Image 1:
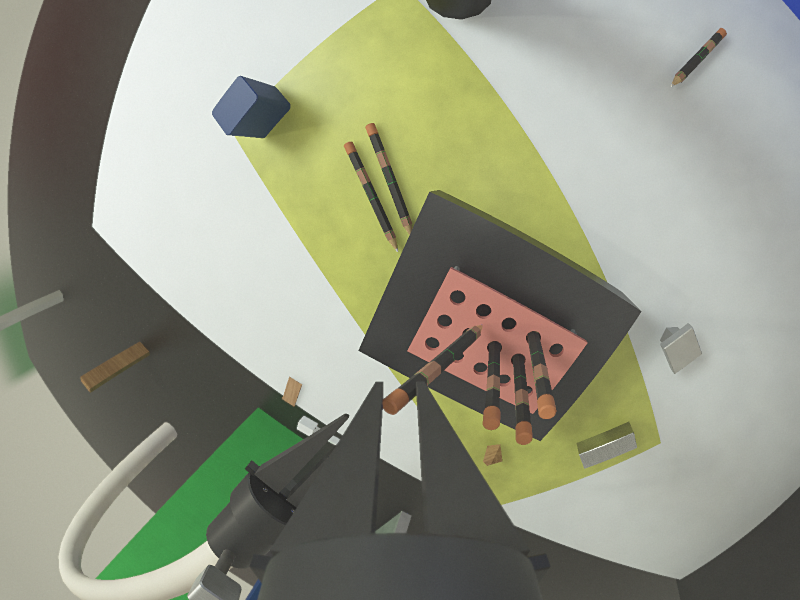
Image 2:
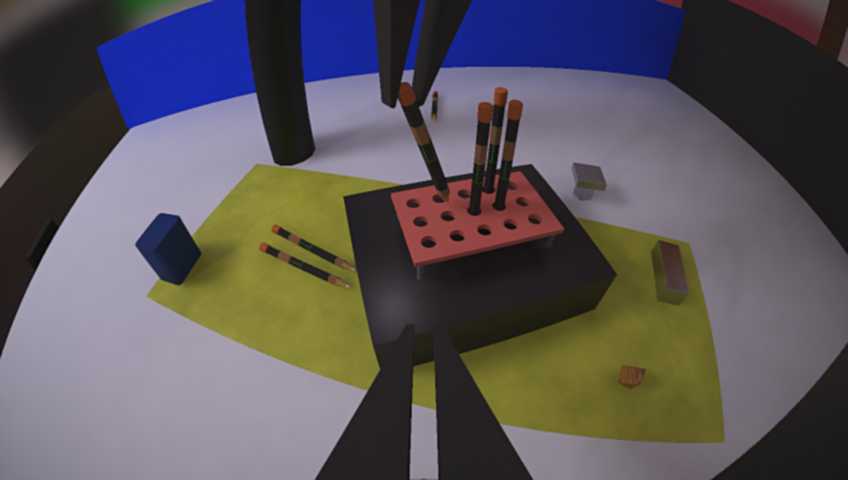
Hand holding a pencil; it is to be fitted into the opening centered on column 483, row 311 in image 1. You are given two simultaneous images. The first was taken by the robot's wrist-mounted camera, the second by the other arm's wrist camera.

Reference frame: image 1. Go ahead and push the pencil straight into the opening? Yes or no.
No. Swing the pencil's rear end 20° right, pivoting on its leading end. Move the pencil 11.0 mm to the near side. Then slide it straight in.
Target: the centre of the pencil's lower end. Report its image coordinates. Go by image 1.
(482, 325)
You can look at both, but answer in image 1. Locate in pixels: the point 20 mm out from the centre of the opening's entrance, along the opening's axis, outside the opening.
(482, 321)
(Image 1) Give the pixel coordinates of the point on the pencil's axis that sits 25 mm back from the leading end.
(469, 336)
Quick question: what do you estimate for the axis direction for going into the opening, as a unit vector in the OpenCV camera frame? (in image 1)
[0.26, -0.33, 0.91]
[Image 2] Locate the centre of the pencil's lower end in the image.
(448, 203)
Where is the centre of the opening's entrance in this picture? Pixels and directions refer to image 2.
(439, 198)
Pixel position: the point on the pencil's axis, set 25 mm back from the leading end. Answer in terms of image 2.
(441, 185)
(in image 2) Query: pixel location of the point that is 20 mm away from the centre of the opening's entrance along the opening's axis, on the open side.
(440, 180)
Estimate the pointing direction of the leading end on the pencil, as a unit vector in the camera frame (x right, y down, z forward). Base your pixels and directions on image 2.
[0.27, 0.48, 0.84]
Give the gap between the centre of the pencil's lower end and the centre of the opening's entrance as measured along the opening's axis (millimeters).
1.7 mm
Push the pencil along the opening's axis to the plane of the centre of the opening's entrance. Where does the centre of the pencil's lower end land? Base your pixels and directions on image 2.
(448, 204)
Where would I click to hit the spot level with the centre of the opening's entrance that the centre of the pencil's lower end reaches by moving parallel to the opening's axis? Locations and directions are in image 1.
(482, 324)
